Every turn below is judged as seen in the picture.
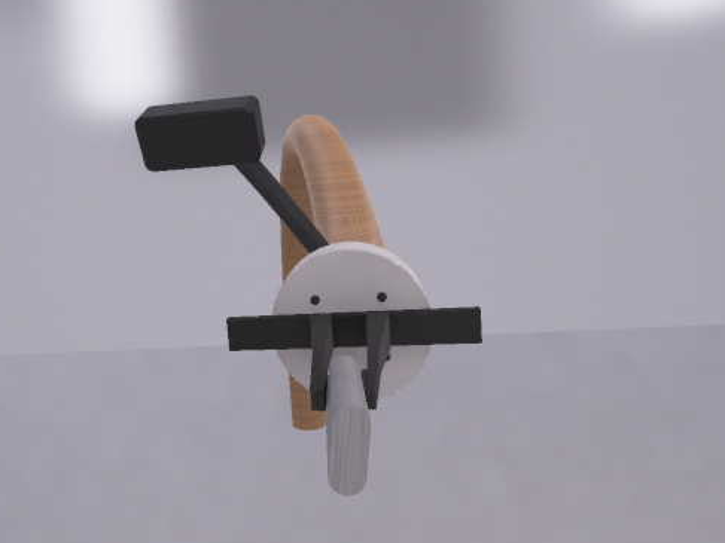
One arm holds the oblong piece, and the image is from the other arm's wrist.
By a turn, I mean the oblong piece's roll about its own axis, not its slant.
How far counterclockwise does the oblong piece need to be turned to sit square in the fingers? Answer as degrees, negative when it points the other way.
8.2
